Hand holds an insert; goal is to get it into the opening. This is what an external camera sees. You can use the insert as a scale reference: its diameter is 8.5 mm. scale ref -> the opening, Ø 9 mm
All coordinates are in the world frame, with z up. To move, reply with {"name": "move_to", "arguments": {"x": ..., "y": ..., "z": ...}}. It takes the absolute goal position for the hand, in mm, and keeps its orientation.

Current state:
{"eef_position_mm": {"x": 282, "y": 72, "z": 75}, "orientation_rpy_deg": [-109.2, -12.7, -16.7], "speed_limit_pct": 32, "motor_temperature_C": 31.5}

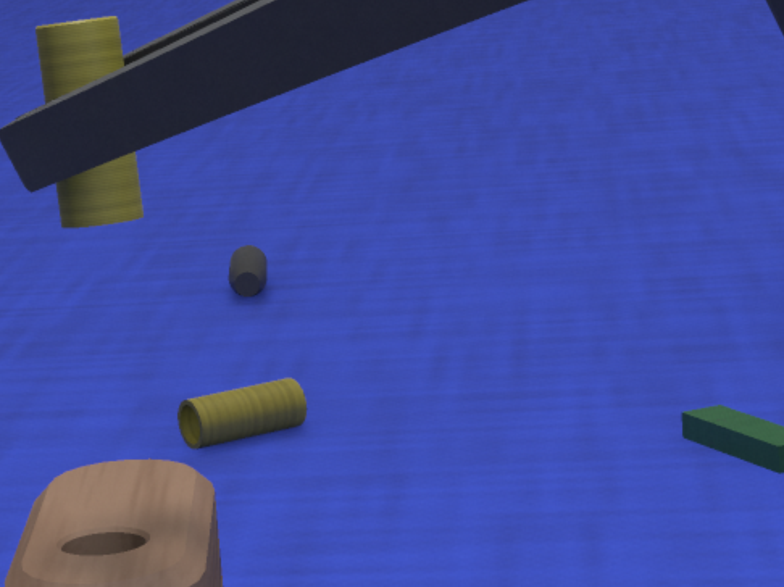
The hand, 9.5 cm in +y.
{"name": "move_to", "arguments": {"x": 282, "y": 167, "z": 75}}
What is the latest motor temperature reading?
31.5 C
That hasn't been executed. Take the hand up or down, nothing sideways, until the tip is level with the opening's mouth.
{"name": "move_to", "arguments": {"x": 282, "y": 72, "z": 41}}
